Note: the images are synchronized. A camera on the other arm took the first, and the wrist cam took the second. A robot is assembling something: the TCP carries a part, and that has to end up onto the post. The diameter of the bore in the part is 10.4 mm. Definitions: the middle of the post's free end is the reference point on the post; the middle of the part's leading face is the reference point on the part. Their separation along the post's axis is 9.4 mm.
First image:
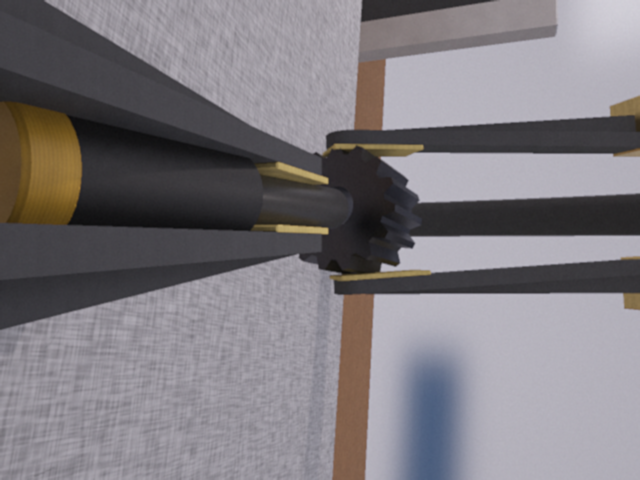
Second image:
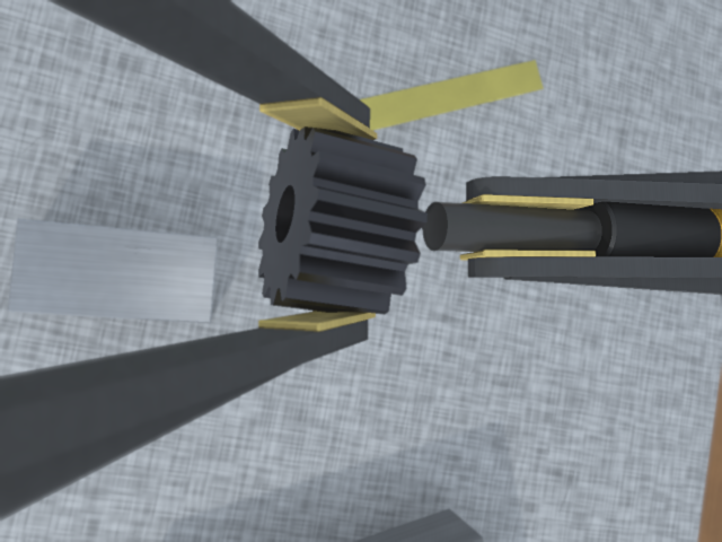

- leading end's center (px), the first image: (334, 206)
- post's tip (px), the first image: (330, 208)
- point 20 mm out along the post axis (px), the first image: (364, 212)
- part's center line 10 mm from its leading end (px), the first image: (352, 213)
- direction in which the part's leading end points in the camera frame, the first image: [-0.49, -0.14, -0.86]
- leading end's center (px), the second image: (381, 233)
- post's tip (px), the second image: (434, 226)
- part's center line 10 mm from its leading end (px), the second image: (333, 223)
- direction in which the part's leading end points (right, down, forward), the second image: [0.90, 0.15, 0.41]
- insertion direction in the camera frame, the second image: [0.92, 0.00, 0.40]
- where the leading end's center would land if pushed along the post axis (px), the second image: (424, 234)
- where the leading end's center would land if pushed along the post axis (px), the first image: (316, 204)

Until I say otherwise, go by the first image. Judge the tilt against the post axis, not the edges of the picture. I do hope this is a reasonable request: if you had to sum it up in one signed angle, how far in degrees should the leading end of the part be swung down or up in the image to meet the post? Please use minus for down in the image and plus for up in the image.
-8°

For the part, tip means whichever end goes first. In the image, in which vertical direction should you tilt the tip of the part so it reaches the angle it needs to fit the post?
Down

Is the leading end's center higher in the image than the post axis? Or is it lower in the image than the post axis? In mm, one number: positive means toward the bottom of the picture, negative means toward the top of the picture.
-1

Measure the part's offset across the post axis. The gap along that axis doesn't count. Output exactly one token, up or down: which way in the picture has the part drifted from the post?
up

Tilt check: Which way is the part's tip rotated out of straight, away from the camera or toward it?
The tip is rotated 3° away from the camera.

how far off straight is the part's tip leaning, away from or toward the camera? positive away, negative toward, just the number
+3°

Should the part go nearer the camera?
Yes

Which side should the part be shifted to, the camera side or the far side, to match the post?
The camera side, 4 mm.
